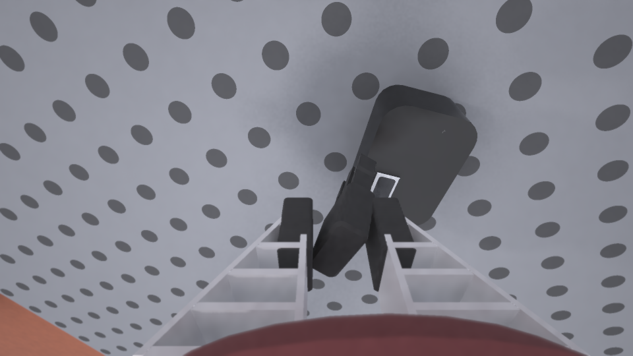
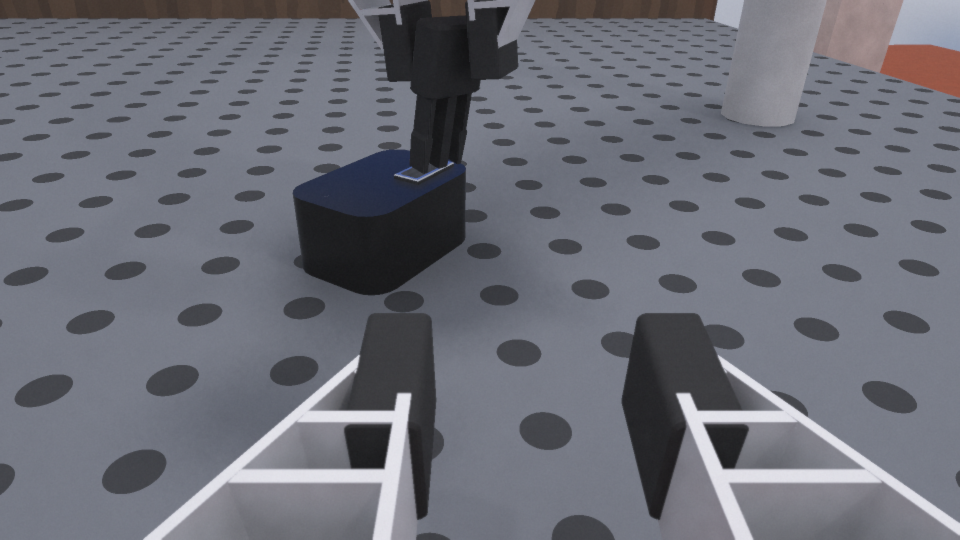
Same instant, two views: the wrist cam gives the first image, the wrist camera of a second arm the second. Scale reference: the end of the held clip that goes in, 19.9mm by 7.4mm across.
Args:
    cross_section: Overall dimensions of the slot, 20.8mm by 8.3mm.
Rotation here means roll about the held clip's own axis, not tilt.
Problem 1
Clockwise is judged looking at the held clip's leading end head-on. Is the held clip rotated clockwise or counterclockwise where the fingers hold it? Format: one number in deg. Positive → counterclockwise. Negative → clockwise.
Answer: 24

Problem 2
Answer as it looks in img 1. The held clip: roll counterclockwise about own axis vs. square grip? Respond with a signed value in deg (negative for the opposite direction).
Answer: -24

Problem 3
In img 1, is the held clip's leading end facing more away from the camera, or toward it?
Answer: away
